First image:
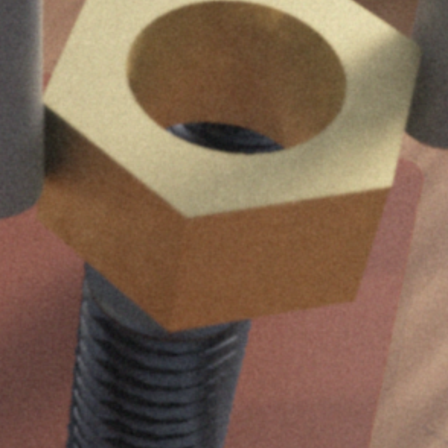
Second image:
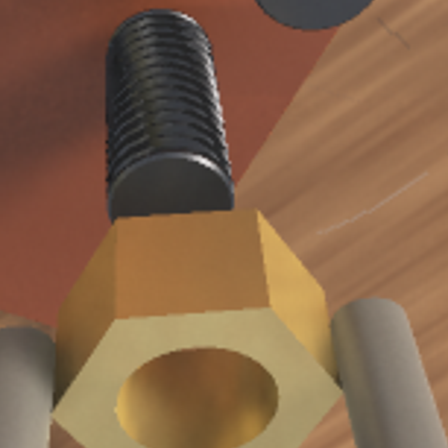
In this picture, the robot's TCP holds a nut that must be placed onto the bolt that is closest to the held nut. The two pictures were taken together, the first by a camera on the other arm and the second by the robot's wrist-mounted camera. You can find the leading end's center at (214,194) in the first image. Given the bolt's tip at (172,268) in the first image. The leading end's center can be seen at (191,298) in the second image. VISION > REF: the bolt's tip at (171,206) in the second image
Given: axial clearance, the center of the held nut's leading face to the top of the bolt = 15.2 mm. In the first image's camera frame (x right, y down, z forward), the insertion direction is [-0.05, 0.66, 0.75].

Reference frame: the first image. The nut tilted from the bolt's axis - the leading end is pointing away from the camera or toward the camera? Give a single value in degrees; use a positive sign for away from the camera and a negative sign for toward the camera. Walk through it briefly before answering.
If it were straight, the nut would be seen about 45° from end-on
It's seen about 42° from end-on
Its tail end leans 45 - 42 = 3° toward the camera, so its leading end points away from the camera
=> 3

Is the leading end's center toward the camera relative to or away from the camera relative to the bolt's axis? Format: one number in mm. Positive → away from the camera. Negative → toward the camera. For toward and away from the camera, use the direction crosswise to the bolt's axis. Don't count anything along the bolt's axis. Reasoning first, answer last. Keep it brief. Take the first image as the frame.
The first image: leading end at (214,194), bolt at (172,268)
The second image: leading end at (191,298), bolt at (171,206)
Let g be the gap along the axis, d the offset away from the first image's camera, and s the offset to the right in the first image
s ≈ 3.1 mm
In the first image it looks 8.2 mm out along the axis: 0.66 g + 0.75 d - 0.01 s = 8.2
In the second image it looks 12.6 mm out along the axis: 0.65 g - 0.69 d + 0.31 s = 12.6
Solving: g = 15.3 mm, d = -2.5 mm
=> -2.5
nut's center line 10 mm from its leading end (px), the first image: (226,125)
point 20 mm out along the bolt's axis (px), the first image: (193,138)
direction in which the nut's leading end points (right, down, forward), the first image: [-0.03, 0.62, 0.78]
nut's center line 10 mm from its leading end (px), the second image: (195,357)
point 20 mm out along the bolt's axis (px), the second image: (179,306)
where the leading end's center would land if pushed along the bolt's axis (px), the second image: (184,223)
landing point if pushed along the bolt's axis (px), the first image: (197,290)
